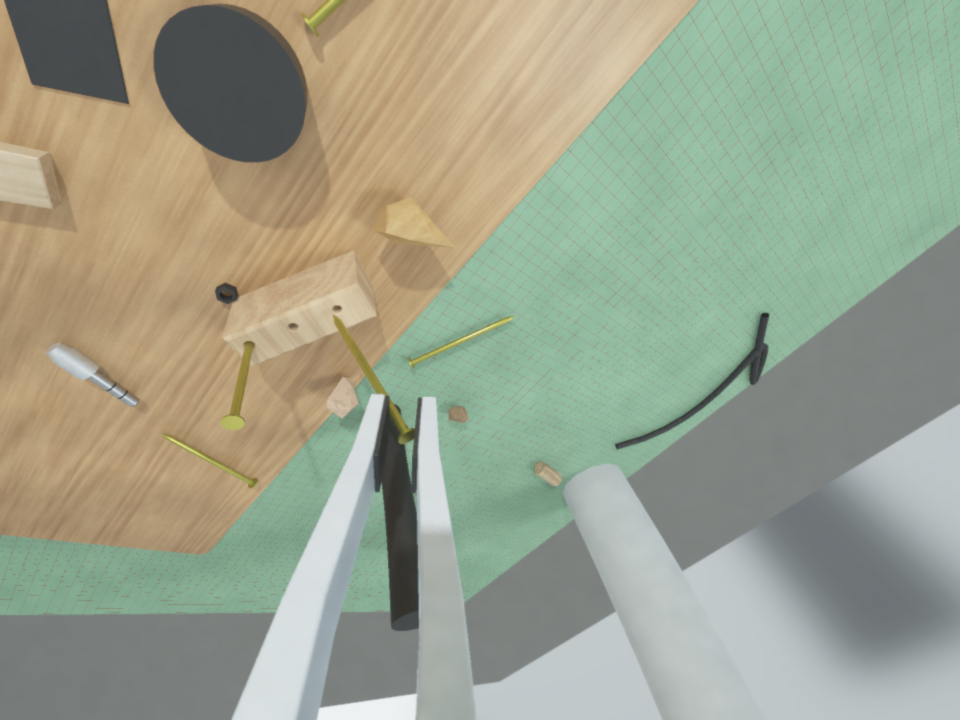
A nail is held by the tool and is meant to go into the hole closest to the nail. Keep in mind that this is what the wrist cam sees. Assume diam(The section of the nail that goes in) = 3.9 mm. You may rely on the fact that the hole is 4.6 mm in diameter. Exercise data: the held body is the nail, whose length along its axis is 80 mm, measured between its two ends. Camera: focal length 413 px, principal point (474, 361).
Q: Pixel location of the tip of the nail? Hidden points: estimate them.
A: (333, 314)

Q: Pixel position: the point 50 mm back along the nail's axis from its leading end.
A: (376, 384)

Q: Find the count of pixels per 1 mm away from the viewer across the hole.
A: 1.7

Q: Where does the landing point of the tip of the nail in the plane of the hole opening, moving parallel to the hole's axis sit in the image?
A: (333, 309)

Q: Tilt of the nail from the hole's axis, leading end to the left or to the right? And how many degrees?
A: left, 20 deg

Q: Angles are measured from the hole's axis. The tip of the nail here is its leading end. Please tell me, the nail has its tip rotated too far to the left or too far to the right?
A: Too far to the left.

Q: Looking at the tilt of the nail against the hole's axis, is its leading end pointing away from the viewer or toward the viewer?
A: toward

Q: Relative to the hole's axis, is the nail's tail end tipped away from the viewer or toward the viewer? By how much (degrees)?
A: away, 6 deg
